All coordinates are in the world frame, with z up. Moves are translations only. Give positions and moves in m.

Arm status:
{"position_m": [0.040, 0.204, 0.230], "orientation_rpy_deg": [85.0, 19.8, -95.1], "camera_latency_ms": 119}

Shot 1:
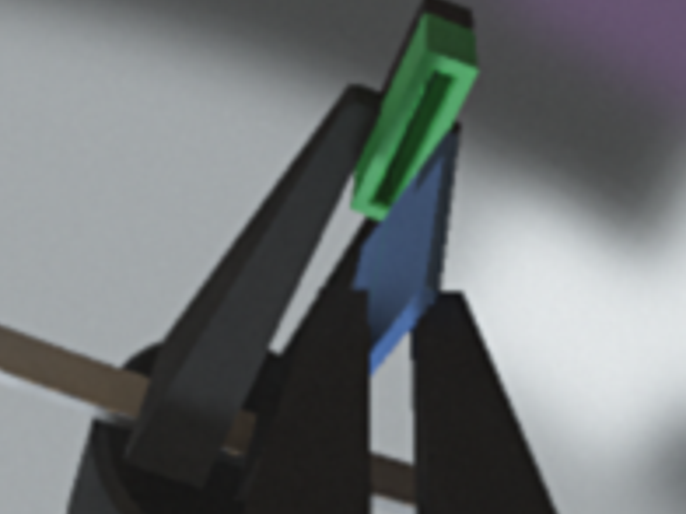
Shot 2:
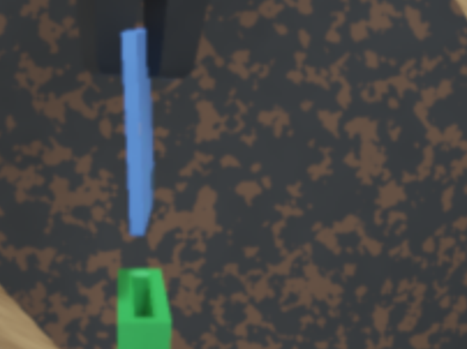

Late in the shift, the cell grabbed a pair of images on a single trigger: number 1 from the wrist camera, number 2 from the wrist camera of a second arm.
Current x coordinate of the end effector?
0.040 m
